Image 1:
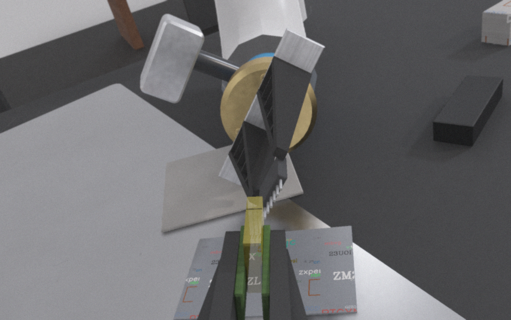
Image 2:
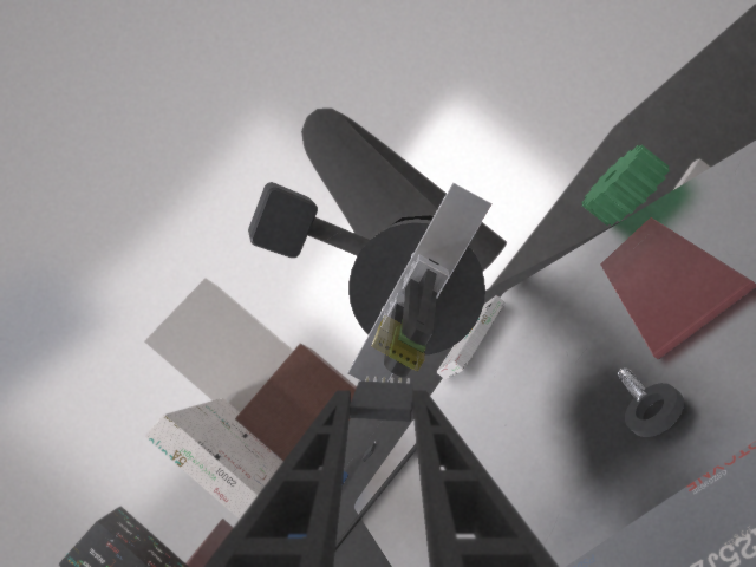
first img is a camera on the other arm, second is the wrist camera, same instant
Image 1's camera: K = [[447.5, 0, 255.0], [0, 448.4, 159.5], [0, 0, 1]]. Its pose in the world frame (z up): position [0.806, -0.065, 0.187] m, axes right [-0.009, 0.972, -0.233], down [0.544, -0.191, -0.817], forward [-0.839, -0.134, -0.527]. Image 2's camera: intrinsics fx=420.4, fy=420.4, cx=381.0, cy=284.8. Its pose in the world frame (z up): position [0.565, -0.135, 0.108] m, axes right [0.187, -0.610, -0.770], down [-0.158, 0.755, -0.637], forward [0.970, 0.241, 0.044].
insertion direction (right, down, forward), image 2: [0.11, -0.22, 0.97]

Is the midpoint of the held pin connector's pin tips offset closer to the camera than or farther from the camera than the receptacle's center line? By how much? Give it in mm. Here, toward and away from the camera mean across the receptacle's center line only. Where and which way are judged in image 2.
farther, 5.1 mm

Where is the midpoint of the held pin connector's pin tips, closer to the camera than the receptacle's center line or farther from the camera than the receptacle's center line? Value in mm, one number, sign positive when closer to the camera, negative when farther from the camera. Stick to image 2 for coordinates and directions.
-5.1
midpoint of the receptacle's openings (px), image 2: (397,353)
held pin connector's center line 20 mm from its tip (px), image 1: (272,174)
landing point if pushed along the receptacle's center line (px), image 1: (272,219)
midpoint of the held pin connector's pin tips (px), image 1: (272,204)
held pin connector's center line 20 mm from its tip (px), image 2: (380,411)
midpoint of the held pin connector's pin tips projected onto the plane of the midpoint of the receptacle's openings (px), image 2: (390,367)
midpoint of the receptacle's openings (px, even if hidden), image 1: (256,219)
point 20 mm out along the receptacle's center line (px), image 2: (392,380)

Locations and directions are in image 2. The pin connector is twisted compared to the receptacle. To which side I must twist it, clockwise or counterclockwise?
Clockwise

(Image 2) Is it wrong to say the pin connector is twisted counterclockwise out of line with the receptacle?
No
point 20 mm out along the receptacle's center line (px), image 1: (258,187)
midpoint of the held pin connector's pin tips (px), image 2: (388,378)

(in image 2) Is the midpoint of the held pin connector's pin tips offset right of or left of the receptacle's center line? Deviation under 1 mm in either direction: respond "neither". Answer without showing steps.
left

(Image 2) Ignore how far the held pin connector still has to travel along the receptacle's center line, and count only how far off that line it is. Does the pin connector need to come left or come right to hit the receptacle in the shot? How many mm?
Right, 1.4 mm
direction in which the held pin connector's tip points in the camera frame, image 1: [-0.03, 0.46, -0.89]
